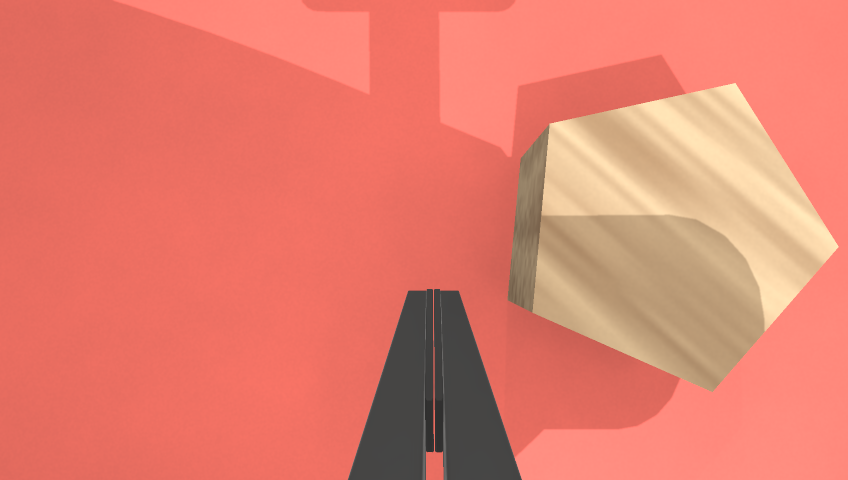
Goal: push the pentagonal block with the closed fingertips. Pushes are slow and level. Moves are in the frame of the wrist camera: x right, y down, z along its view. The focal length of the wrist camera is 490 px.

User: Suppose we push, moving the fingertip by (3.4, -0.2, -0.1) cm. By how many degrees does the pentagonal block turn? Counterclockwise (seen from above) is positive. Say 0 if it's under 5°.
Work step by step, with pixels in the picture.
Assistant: The push goes from (433, 312) to (599, 305).
In the picture, it goes mostly right.
The center of mass is at (638, 235).
The push's line passes below the center of mass.
Pushing right, below the center of mass, turns it counterclockwise.
Answer: 23
